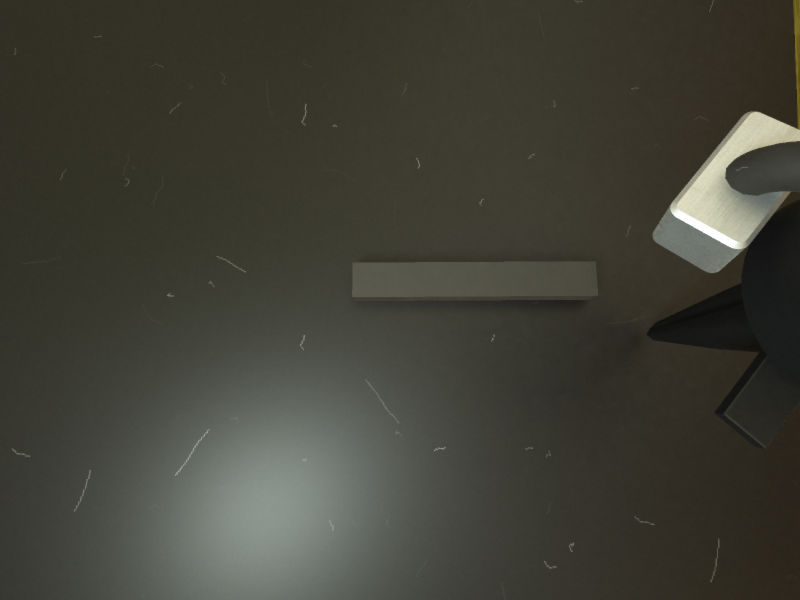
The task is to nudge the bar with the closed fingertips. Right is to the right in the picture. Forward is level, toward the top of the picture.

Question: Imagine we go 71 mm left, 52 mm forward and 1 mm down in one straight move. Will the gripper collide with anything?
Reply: Yes
